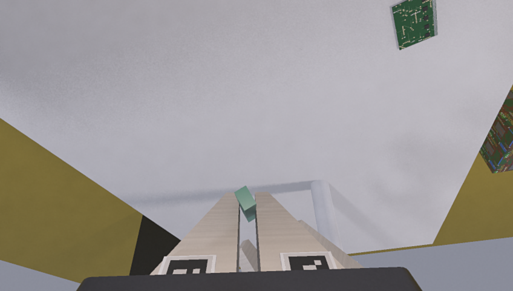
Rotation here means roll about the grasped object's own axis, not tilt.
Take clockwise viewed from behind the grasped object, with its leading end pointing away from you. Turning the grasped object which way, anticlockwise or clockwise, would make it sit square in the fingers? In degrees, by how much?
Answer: clockwise, 29 degrees

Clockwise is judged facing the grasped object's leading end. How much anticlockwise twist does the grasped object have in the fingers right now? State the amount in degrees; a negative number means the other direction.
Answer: -29
